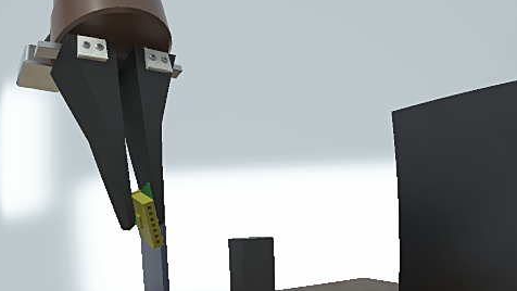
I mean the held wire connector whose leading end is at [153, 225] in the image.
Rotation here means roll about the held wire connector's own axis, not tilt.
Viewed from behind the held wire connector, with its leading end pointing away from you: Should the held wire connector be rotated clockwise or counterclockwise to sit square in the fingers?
Counterclockwise
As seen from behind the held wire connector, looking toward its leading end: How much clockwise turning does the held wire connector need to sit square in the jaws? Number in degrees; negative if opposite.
-21.9
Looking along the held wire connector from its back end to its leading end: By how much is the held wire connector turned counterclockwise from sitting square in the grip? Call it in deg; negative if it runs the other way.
-21.9
